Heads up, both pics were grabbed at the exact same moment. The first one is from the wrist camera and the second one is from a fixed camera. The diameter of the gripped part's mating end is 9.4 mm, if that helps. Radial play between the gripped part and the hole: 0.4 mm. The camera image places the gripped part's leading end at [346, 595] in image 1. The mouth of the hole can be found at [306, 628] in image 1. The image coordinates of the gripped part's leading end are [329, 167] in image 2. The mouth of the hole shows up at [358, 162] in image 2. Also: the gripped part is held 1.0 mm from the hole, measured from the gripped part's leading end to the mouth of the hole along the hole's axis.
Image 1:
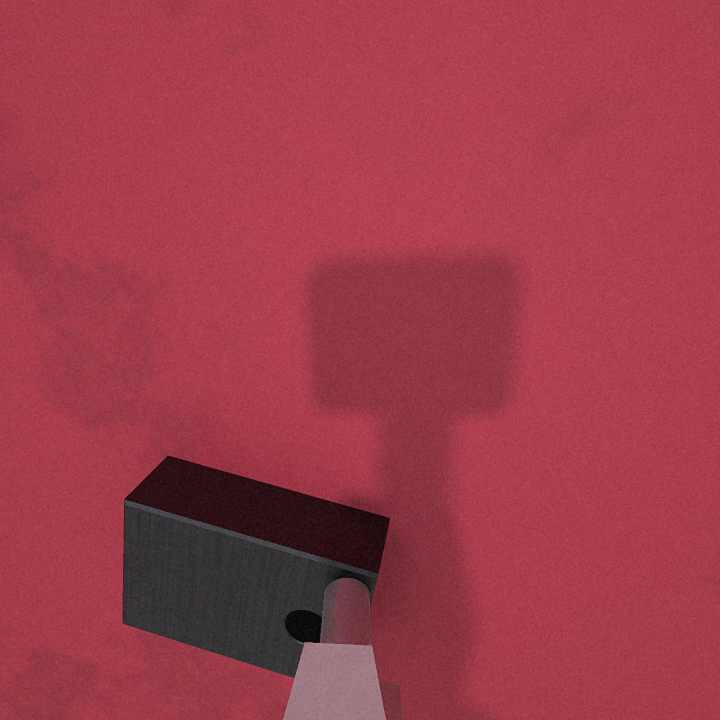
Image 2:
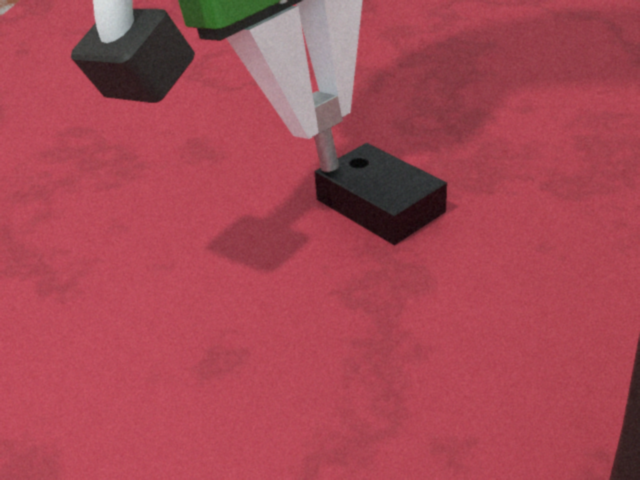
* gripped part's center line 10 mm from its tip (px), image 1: [345, 637]
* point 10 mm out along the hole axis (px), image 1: [292, 669]
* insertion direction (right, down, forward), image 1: [0.18, -0.36, 0.92]
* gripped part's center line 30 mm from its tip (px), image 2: [318, 112]
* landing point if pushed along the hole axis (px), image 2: [330, 168]
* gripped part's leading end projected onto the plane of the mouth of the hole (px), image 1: [347, 591]

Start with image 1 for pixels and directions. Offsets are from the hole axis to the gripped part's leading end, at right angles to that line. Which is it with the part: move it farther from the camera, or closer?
Move it farther from the camera, 14.1 mm.

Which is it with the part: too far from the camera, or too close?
Too close to the camera, 14.1 mm.

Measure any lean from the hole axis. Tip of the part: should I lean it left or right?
Right.

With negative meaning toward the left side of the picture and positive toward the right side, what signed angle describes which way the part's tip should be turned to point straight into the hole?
+10°

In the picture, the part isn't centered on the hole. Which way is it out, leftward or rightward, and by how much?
Rightward, 6.2 mm

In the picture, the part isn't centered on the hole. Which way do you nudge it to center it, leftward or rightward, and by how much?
Leftward, 6.2 mm

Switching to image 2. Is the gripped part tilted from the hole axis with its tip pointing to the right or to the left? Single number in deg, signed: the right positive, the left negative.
8

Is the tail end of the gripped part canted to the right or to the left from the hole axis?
left
